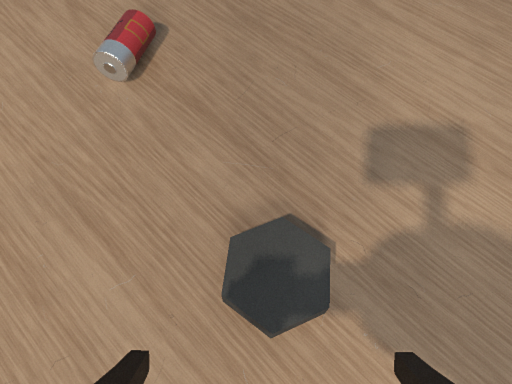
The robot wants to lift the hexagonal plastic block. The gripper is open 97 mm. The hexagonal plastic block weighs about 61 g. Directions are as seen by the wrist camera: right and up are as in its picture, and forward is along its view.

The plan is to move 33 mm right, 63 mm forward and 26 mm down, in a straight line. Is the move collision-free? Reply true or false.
true

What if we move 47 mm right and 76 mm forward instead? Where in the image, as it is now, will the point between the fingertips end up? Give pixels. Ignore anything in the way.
[345, 304]

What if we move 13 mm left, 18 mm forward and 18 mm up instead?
[241, 303]

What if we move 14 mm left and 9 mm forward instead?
[238, 351]
